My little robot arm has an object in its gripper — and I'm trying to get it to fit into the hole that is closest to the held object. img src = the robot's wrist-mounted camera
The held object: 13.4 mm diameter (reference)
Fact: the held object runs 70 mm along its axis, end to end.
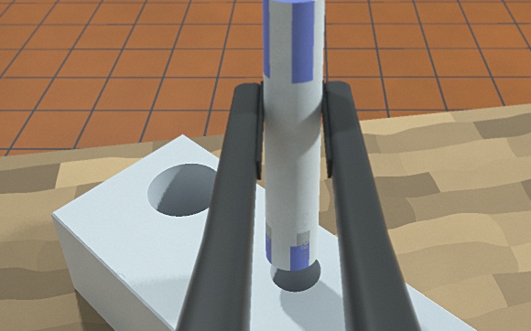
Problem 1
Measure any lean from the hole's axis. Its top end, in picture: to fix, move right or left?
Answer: left

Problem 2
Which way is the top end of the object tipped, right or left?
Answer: It's tipped right.

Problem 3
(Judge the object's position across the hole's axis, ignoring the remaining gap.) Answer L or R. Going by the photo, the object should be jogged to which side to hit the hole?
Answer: R

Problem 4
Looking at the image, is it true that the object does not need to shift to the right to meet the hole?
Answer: No

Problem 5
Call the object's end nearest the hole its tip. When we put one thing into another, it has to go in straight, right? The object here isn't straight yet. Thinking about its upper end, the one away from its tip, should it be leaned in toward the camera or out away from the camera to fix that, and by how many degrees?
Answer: In toward the camera, 9 degrees.

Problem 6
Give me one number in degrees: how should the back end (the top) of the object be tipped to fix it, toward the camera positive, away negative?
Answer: +9°

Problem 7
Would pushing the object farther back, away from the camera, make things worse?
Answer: No
